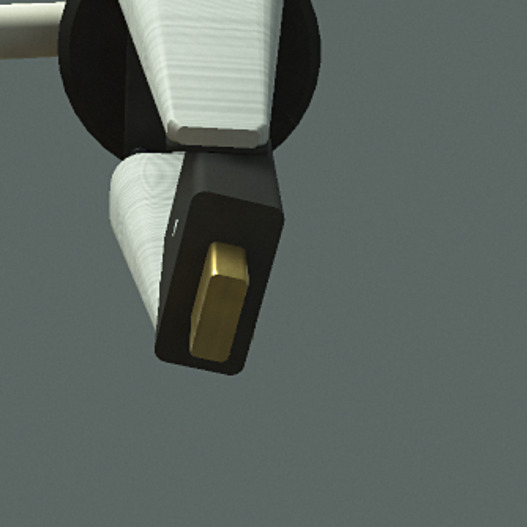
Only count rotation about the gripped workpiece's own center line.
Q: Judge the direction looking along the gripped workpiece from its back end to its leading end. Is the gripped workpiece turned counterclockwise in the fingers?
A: yes
